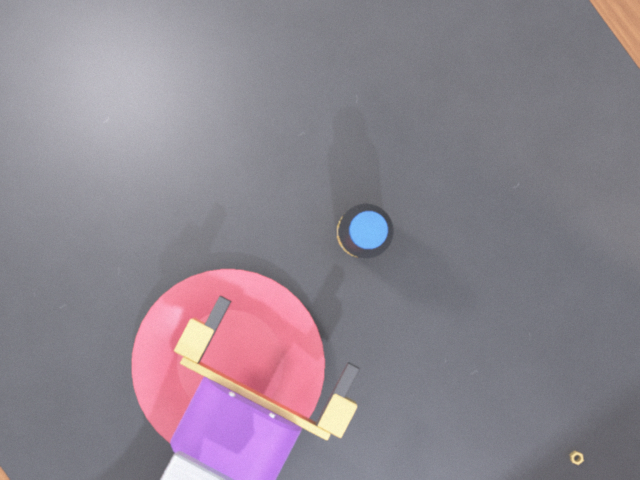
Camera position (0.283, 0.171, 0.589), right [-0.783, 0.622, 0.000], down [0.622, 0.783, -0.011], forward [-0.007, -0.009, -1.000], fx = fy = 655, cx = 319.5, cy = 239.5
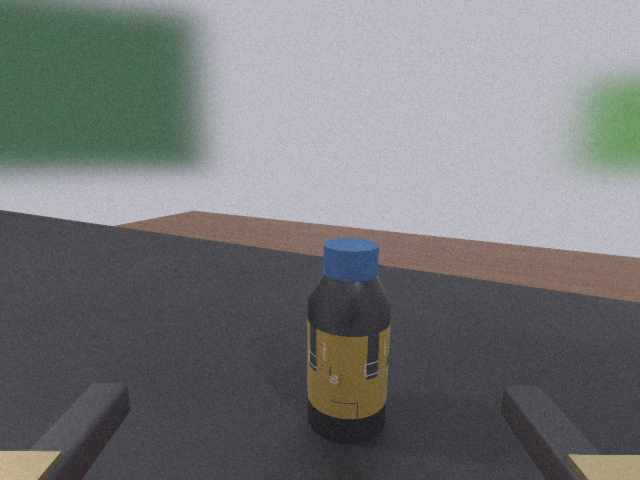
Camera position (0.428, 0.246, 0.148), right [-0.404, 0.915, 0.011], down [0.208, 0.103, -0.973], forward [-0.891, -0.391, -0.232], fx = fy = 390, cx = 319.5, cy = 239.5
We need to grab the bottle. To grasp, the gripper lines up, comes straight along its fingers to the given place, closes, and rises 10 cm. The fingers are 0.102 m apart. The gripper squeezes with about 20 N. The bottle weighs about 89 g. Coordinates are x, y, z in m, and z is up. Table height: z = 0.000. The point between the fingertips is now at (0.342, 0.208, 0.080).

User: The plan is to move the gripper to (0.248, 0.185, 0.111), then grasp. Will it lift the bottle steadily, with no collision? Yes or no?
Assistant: No

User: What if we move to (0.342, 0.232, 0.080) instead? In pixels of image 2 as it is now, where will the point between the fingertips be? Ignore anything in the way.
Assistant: (401, 424)

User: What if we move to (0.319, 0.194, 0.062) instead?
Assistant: (305, 396)

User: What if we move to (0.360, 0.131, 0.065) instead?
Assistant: (74, 410)
